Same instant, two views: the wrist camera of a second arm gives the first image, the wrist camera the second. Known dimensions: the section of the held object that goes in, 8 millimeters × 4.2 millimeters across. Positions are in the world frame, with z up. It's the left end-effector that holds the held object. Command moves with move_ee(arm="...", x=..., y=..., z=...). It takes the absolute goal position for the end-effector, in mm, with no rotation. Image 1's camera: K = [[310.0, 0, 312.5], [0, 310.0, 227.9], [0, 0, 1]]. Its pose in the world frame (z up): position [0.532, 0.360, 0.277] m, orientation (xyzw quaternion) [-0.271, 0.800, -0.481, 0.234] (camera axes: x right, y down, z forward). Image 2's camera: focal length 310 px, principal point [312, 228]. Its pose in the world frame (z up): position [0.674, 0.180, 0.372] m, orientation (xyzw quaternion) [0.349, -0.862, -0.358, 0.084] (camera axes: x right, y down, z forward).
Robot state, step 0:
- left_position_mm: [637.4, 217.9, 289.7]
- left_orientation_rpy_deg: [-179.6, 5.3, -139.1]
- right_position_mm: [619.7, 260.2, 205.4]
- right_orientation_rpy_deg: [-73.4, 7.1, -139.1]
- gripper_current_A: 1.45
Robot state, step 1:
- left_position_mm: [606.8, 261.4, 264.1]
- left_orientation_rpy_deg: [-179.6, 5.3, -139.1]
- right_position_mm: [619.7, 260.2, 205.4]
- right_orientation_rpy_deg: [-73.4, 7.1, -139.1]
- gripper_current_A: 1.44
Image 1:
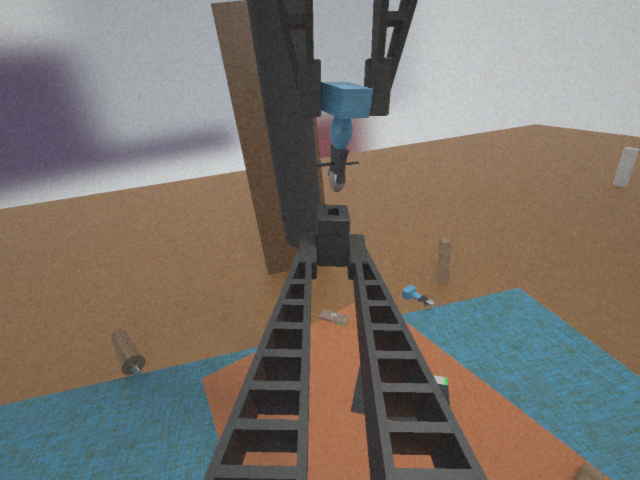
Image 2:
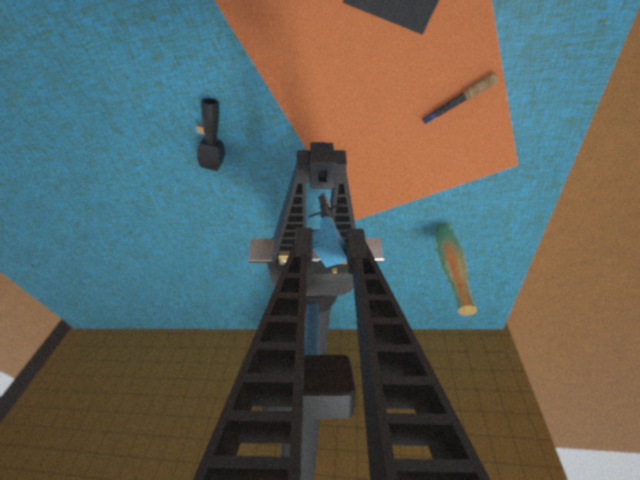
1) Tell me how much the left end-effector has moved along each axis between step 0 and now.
[-30.6, 43.5, -25.6]

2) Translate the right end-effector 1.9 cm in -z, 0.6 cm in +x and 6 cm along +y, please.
move_ee(arm="right", x=625.7, y=320.2, z=186.4)

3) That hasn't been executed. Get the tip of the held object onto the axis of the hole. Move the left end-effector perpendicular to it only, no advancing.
move_ee(arm="left", x=609.9, y=258.0, z=264.1)
